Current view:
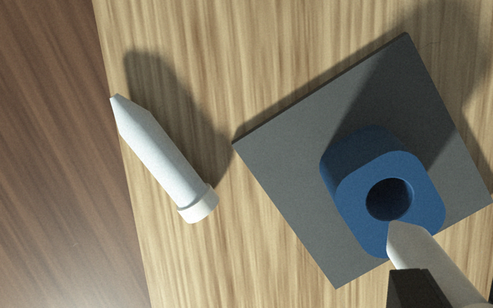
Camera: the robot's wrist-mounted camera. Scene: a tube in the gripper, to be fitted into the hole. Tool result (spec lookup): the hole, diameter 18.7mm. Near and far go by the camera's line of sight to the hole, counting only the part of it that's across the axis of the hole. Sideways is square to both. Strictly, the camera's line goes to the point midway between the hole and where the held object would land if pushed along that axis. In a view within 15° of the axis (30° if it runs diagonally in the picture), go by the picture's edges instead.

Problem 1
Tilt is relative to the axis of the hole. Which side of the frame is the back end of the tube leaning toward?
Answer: Right
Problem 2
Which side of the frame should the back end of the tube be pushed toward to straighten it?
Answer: Left
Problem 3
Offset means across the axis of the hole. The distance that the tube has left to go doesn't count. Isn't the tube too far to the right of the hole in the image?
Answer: No
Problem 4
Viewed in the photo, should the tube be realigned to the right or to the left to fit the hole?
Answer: Right
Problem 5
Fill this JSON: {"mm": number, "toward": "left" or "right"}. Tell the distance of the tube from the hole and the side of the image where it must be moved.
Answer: {"mm": 4.1, "toward": "right"}
